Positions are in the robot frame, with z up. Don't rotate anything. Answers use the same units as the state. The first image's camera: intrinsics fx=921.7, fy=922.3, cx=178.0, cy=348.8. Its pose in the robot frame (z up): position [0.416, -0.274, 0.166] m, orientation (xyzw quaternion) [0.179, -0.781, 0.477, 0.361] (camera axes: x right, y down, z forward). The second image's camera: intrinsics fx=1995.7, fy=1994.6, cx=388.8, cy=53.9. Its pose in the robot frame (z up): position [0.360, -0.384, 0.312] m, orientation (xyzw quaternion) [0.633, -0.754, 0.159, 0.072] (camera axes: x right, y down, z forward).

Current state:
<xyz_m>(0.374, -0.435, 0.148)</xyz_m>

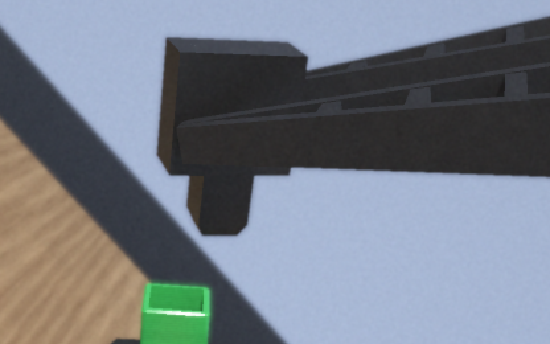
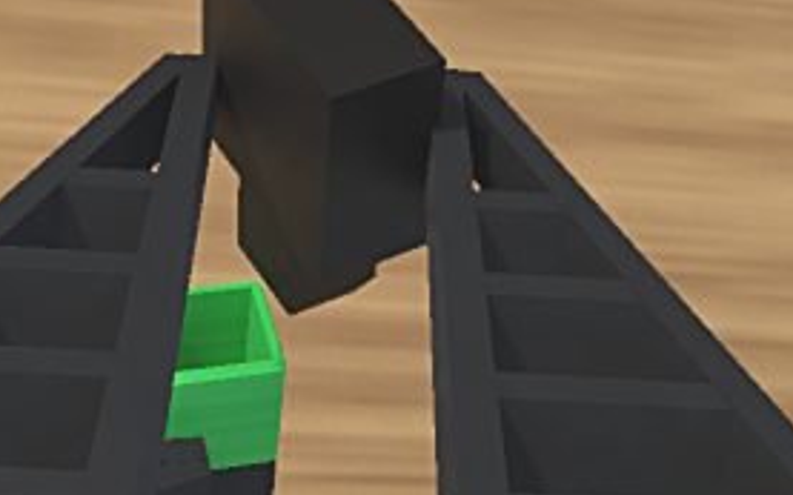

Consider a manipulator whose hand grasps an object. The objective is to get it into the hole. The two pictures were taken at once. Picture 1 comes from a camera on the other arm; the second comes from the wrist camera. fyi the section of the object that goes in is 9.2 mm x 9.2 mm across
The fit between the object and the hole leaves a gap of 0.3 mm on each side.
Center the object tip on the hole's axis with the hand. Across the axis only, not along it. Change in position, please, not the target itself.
(0.005, 0.006, -0.005)
